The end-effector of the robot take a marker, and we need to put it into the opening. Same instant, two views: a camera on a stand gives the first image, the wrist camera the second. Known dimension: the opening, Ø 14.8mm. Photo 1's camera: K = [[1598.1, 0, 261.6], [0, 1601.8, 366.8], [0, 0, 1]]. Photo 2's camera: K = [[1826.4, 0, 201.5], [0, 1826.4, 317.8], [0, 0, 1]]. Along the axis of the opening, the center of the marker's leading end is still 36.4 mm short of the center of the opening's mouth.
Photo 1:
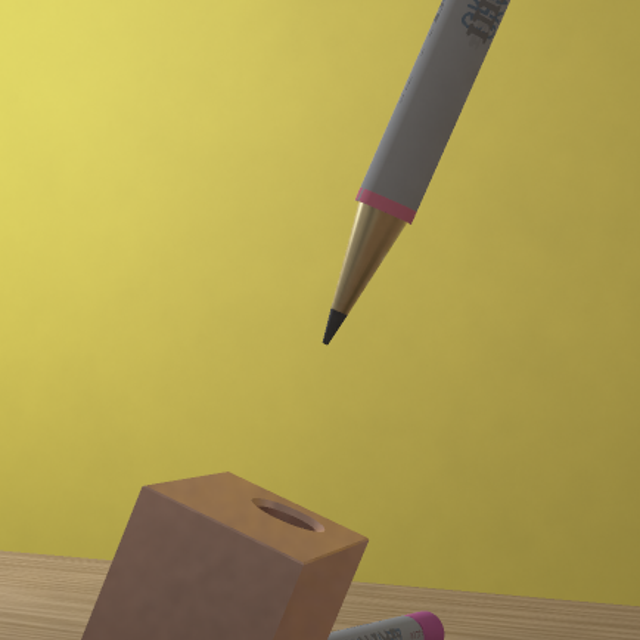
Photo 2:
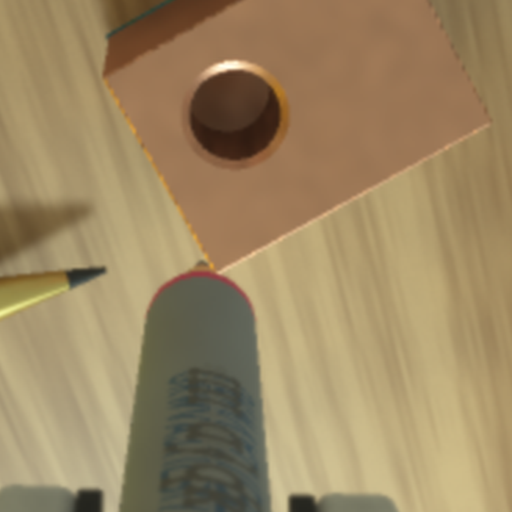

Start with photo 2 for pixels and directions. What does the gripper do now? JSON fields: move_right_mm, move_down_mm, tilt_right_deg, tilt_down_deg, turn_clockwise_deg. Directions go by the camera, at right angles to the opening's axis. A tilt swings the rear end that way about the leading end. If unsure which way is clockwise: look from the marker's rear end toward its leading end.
{"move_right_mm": 6.4, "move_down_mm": -15.7, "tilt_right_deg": 2, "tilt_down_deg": 0, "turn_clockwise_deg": 0}
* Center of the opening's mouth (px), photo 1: (288, 514)
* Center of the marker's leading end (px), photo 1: (325, 344)
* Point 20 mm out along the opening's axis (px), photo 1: (322, 431)
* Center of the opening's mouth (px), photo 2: (235, 116)
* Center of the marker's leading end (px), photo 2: (202, 265)
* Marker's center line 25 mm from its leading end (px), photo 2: (200, 309)
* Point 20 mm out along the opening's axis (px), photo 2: (241, 136)
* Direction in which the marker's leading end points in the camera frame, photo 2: [0.01, -0.26, 0.97]
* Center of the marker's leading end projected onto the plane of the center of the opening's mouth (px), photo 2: (195, 212)
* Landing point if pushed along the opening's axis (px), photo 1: (265, 490)

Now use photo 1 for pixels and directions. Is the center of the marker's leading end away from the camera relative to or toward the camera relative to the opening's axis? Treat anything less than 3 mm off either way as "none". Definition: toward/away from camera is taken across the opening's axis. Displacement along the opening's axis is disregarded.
Away

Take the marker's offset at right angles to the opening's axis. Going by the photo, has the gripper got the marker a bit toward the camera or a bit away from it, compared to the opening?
A bit away from the camera, 16 mm.

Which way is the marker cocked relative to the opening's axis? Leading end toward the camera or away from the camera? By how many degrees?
Toward, 1.4°
